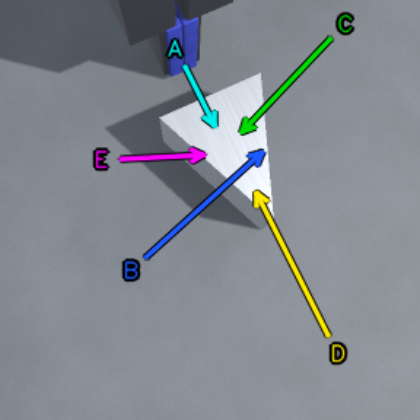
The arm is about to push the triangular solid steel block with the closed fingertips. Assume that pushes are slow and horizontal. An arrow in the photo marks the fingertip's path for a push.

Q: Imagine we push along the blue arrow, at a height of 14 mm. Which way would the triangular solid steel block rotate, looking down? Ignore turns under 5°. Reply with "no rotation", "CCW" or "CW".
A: CCW
